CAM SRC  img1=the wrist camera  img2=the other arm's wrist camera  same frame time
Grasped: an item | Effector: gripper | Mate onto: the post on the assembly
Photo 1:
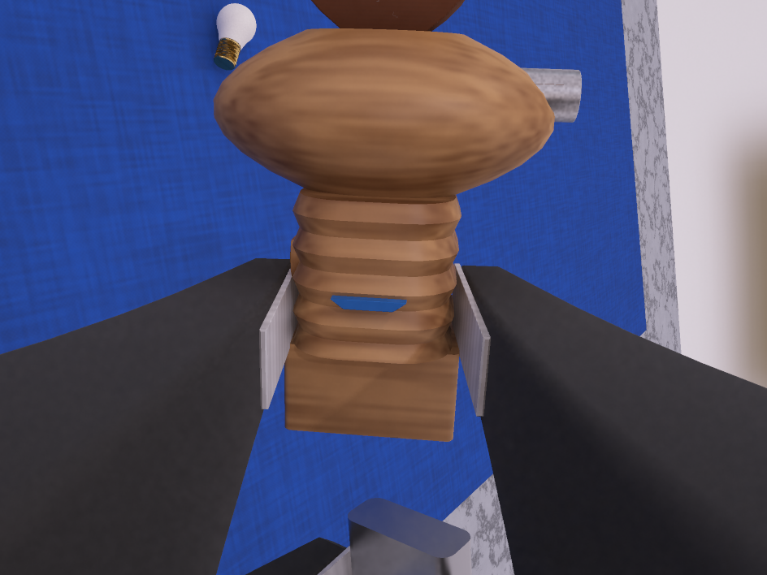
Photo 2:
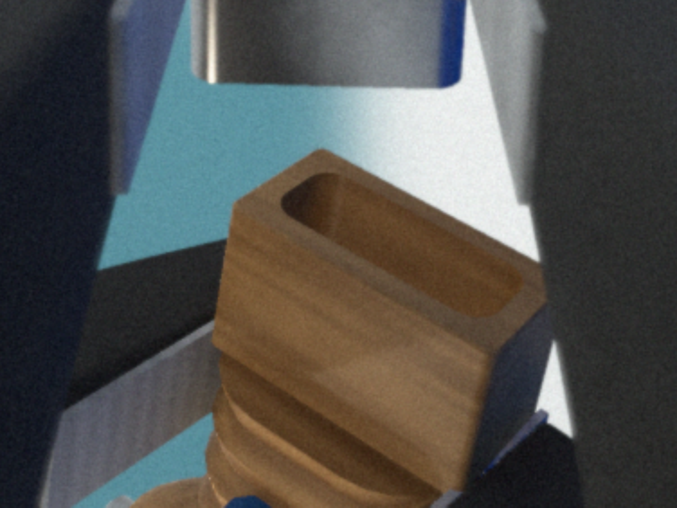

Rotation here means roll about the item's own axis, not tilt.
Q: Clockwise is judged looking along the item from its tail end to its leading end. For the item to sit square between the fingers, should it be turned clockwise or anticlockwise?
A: Anticlockwise
